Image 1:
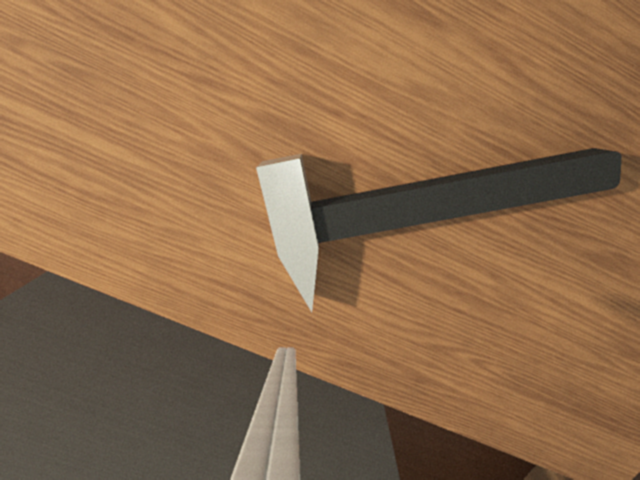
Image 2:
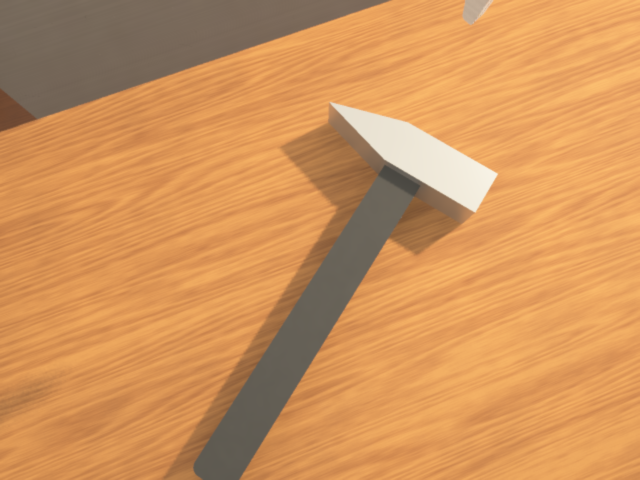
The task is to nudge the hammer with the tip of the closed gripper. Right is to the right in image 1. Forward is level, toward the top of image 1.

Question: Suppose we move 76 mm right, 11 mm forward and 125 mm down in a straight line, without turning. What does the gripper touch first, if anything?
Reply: Nothing
